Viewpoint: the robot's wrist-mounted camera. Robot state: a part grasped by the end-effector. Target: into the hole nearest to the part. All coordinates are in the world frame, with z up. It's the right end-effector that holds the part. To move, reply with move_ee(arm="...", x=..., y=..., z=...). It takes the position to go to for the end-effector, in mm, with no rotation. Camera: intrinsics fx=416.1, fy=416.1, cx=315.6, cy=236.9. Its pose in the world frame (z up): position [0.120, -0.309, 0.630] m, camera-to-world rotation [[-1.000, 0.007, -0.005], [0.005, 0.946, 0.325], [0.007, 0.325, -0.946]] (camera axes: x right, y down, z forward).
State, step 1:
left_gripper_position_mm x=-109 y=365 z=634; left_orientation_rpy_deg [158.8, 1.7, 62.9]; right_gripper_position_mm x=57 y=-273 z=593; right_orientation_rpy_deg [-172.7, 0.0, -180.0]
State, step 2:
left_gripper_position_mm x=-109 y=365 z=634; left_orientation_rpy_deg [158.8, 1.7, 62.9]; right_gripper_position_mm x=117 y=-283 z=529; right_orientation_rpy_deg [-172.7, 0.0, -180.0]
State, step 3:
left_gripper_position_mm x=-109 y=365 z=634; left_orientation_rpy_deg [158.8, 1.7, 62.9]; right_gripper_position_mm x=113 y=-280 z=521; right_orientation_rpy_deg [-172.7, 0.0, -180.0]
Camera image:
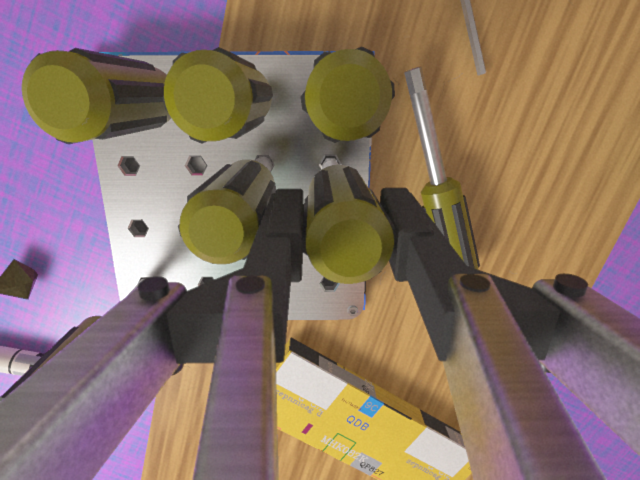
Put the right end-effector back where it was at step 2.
move_ee(arm="right", x=117, y=-283, z=529)
